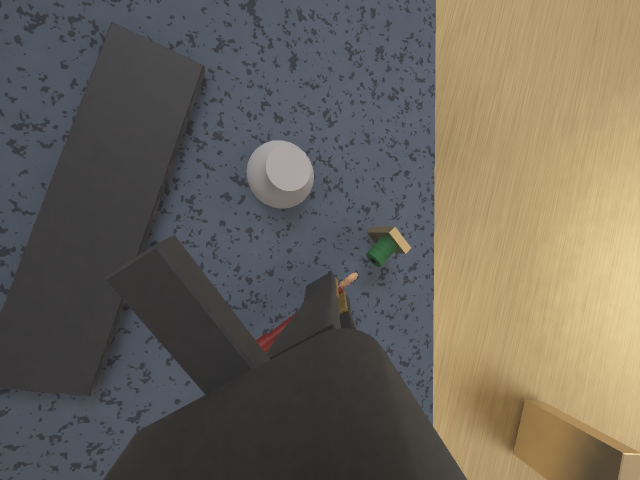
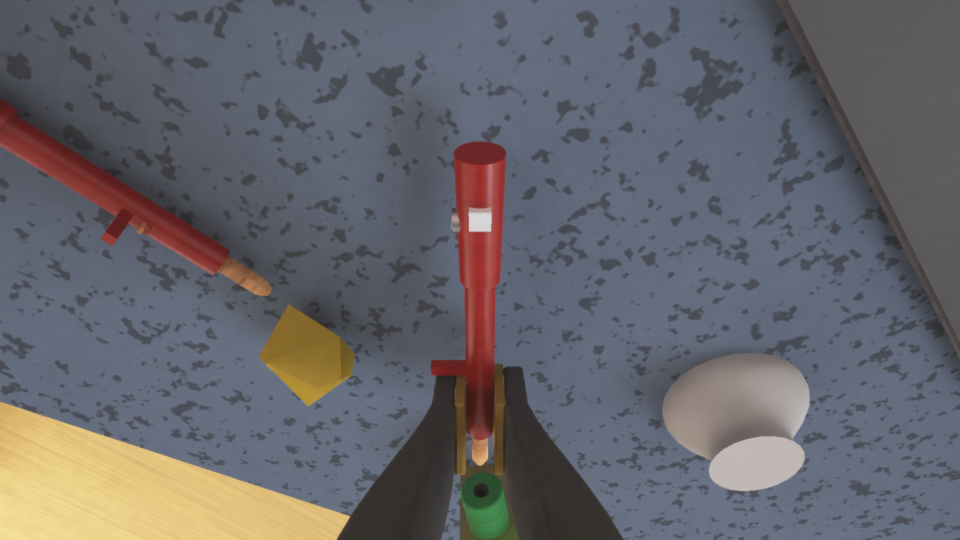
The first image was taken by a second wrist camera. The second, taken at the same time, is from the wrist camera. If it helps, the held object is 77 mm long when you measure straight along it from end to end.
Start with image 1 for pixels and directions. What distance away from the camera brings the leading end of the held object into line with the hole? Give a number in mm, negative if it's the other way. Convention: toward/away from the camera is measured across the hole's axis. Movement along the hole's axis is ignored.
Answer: +0.6
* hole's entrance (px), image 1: (372, 260)
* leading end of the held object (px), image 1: (357, 273)
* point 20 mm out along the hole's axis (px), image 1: (346, 288)
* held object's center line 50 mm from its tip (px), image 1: (274, 336)
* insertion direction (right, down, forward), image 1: [0.69, -0.68, 0.24]
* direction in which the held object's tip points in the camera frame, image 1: [0.80, -0.56, 0.22]
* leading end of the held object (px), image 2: (480, 462)
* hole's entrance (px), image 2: (481, 490)
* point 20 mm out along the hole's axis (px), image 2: (467, 439)
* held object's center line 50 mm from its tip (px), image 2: (480, 287)
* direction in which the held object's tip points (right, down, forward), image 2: [0.00, 0.81, 0.59]
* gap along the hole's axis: 11.1 mm
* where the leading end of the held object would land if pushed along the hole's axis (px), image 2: (486, 489)
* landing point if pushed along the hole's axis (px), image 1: (371, 258)
